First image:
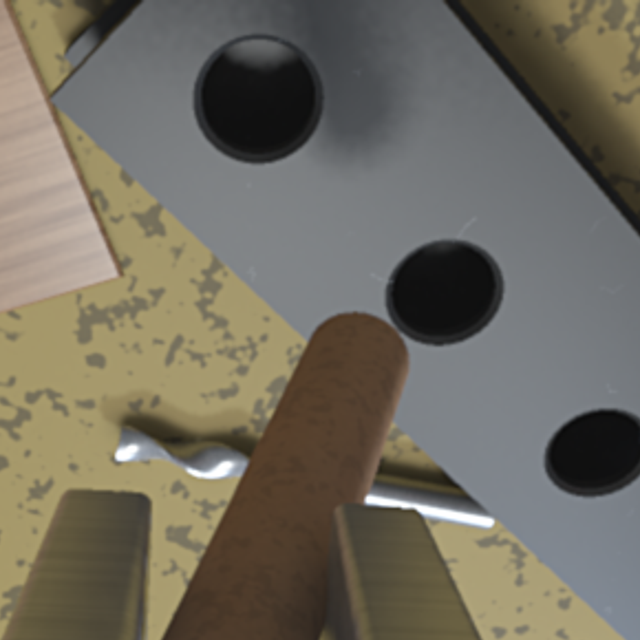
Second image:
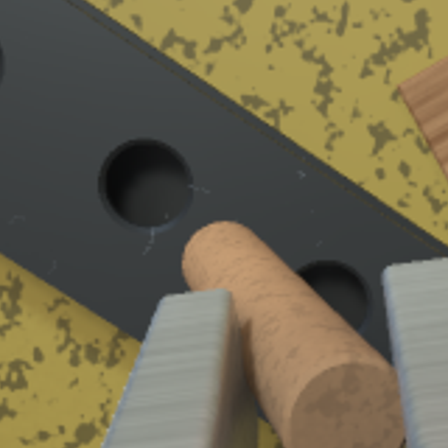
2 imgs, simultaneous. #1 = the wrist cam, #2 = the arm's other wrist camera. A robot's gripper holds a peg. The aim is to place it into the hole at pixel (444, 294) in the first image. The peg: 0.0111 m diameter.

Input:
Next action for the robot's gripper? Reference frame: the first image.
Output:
Swing the peg's back end 13.3 deg to the right and 7.6 deg further from the camera, pivoting on its tip. Move the peg 11 mm to the right and 12 mm further from the camera. Then push it straight in.
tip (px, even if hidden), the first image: [358, 358]
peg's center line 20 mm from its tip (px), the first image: [319, 451]
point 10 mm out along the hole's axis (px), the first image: [454, 332]
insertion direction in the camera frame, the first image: [-0.01, -0.62, 0.78]
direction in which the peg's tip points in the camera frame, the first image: [0.25, -0.55, 0.80]
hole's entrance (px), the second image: [145, 186]
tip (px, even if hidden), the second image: [223, 262]
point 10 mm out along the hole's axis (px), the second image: [134, 196]
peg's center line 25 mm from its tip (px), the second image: [261, 309]
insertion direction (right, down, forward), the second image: [0.01, -0.25, 0.97]
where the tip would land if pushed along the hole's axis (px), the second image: [243, 222]
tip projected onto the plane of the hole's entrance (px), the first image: [340, 230]
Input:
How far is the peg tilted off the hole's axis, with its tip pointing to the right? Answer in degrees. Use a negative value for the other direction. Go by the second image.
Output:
-15.3
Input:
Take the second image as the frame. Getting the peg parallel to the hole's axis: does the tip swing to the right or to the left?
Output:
right
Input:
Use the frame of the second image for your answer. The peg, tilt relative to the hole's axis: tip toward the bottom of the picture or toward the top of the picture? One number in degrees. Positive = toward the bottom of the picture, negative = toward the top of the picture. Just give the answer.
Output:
-0.7
